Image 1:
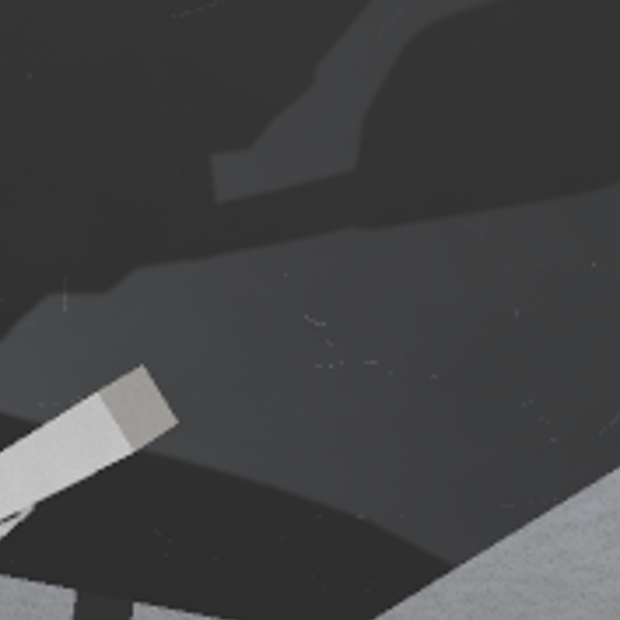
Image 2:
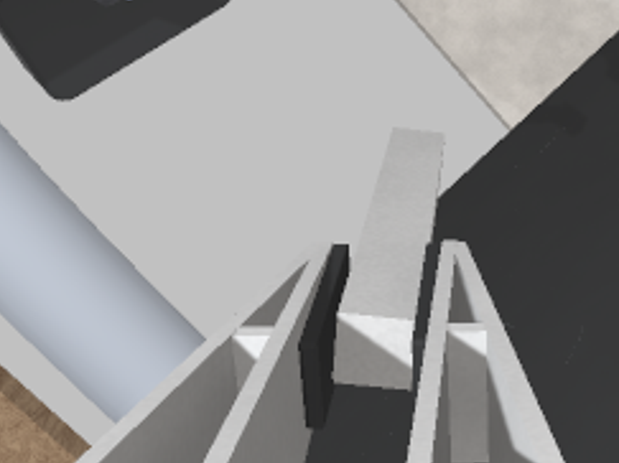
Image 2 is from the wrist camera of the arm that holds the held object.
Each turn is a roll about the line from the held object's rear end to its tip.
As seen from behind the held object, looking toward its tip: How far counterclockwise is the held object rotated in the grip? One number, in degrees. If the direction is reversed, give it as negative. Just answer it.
-8

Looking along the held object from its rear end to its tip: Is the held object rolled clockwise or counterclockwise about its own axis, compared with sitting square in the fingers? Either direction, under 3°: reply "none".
Clockwise

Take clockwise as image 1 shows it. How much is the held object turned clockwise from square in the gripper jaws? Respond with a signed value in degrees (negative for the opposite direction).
-8
